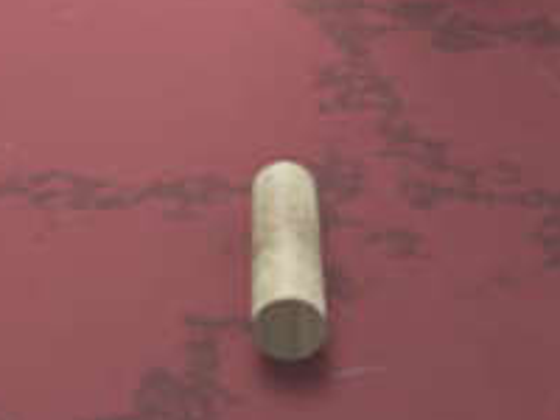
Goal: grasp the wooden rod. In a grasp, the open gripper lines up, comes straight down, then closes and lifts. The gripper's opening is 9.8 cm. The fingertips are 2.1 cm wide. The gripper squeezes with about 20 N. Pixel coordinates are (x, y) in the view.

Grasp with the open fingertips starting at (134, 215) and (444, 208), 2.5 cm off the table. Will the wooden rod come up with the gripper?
No
